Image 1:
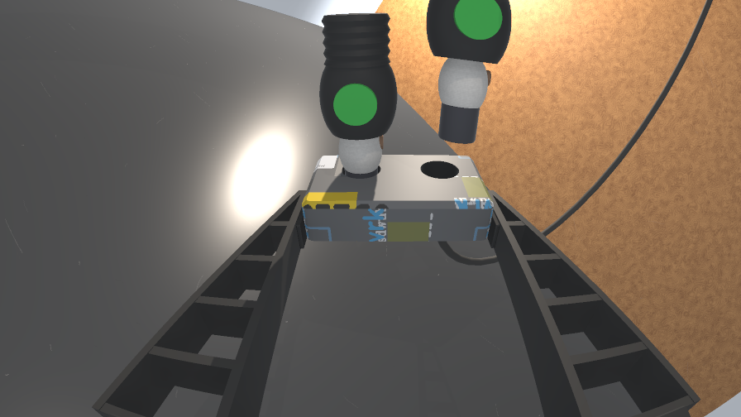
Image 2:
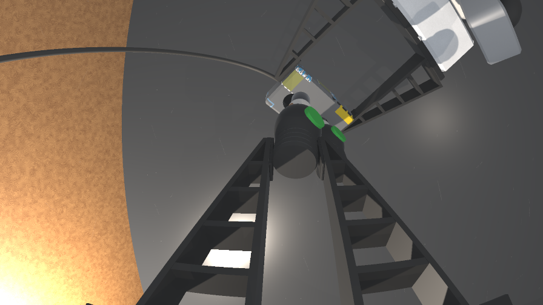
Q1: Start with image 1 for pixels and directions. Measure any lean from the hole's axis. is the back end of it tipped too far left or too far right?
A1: right
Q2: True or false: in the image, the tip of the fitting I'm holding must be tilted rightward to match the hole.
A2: True
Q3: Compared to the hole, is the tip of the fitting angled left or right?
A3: Left.
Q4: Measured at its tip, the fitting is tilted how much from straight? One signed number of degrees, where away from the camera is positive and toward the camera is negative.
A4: -7°
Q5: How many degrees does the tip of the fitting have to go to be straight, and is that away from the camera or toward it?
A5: 7°, away from the camera
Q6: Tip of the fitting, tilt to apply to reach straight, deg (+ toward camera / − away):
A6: -7°
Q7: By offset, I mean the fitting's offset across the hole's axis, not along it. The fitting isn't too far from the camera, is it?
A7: No, it isn't.
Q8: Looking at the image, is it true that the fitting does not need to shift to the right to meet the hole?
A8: Yes
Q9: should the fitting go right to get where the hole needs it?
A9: no
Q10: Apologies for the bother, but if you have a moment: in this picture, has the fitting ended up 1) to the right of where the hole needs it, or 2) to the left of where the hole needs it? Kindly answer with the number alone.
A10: 1
